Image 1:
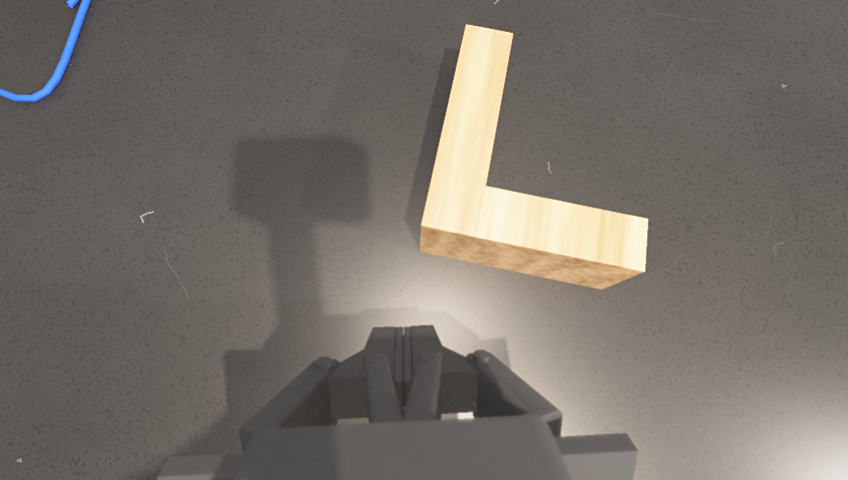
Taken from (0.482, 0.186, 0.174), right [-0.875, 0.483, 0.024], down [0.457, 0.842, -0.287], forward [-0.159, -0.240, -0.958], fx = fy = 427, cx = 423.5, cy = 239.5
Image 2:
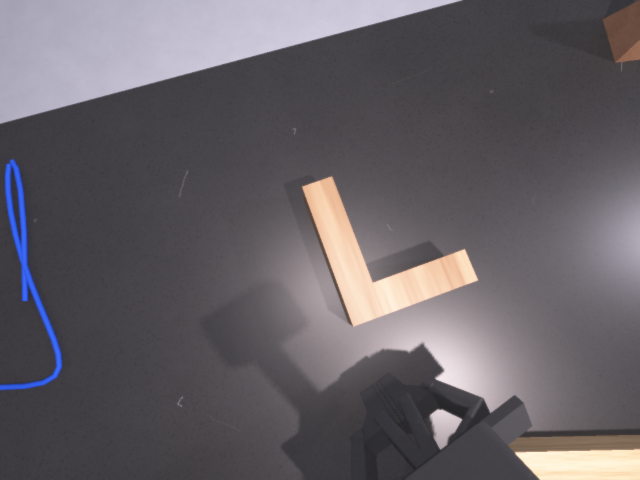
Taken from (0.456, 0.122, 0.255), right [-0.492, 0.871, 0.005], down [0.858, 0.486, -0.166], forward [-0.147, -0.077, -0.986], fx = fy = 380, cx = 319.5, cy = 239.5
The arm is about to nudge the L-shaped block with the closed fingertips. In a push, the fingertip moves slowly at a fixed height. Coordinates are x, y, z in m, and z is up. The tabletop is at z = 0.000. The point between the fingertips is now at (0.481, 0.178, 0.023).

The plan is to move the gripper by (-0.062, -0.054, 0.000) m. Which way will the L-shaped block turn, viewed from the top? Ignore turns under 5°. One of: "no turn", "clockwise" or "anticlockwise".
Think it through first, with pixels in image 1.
The push goes from (403, 344) to (478, 144).
In image 1, it goes mostly up.
The center of mass is at (497, 182). Projected to the push's height, it's at (499, 176).
The push's line passes left of the center of mass.
Pushing up, left of the center of mass, turns it clockwise.
Answer: clockwise
